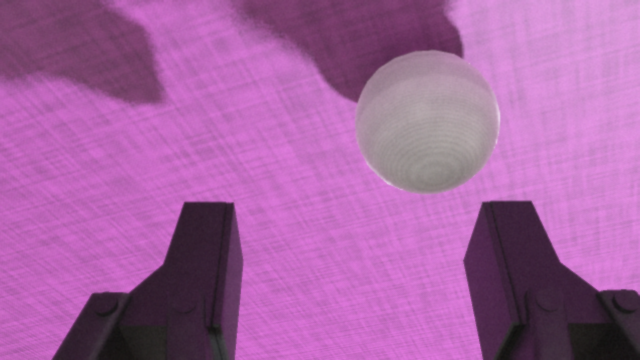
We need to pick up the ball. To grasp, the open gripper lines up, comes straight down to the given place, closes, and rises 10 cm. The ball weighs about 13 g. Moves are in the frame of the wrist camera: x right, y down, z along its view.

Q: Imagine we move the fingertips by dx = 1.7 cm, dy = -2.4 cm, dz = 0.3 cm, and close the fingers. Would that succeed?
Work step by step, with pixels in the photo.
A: Open fingertips: (310, 131) and (538, 131)
Their height above the table: 2.0 cm
Way in: clear.
The fingers overlap it by 1.4 cm from their tips.
Width at the pads: 3.3 cm
Once gripped, the pads press on it about 10° from head-on.
Weight: about 13 g
Center of mass: (425, 123), 0.0 cm horizontally from the middle of where it's gripped
The pads can hold that.
Answer: Yes.

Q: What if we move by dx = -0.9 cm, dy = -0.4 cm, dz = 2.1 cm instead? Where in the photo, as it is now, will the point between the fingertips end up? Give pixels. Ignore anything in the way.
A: (316, 210)

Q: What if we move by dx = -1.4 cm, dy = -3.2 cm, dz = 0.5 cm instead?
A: (297, 99)

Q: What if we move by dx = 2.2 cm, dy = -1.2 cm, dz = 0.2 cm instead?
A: (445, 180)

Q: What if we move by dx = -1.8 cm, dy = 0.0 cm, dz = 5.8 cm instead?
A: (291, 217)

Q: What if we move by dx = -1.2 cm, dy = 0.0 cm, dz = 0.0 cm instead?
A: (305, 232)

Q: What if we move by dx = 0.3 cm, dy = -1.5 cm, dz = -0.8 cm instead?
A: (369, 167)
